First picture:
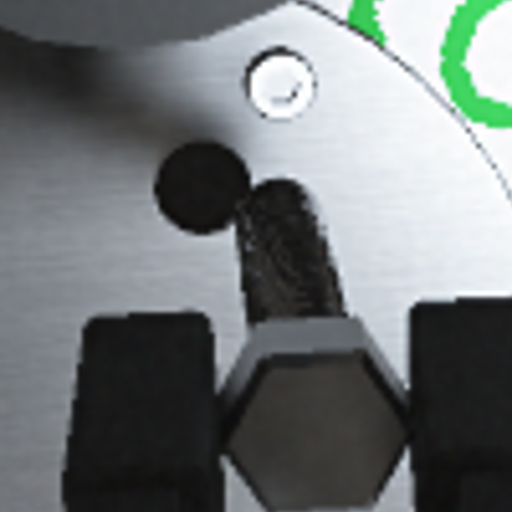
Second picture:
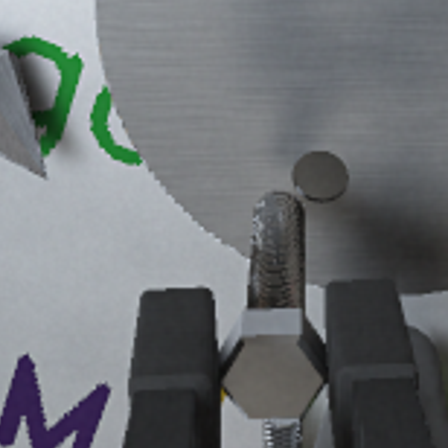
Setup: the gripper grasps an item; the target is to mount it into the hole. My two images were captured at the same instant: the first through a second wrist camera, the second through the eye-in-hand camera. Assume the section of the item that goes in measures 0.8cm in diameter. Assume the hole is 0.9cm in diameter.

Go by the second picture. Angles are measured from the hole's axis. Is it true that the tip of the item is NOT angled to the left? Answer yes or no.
no
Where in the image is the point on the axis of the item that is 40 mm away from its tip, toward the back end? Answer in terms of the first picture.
[310, 397]
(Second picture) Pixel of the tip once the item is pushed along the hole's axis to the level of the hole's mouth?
[287, 179]
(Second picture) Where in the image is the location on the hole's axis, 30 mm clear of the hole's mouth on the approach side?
[305, 266]
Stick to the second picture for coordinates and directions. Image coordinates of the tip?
[279, 213]
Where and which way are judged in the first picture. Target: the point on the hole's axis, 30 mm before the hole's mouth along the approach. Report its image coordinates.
[243, 300]
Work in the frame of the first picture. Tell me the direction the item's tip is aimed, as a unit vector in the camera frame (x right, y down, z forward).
[-0.11, -0.45, 0.88]
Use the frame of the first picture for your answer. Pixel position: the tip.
[278, 218]
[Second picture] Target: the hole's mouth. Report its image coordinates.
[320, 177]
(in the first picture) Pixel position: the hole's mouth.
[203, 188]
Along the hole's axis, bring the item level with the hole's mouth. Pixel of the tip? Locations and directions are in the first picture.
[261, 178]
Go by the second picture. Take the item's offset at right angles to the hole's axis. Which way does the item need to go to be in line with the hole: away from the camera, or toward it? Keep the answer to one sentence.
It needs to go toward the camera.
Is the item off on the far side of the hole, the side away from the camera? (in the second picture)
Yes
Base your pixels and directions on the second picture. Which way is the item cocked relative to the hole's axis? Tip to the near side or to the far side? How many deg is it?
Far side, 1°
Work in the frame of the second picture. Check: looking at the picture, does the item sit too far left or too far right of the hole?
Too far left
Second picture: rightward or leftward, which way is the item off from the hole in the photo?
leftward
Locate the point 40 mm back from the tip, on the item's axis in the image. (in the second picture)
[273, 350]
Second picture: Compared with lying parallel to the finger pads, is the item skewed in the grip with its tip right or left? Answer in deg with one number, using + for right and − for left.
3
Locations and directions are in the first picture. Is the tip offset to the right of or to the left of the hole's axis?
Right
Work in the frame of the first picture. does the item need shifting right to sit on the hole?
no
